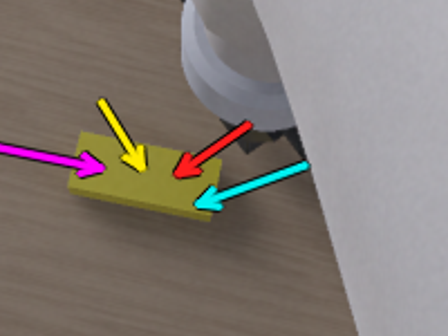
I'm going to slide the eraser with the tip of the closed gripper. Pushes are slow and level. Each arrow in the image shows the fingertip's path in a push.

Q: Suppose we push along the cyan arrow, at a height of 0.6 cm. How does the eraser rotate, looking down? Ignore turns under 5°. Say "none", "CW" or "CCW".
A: CW
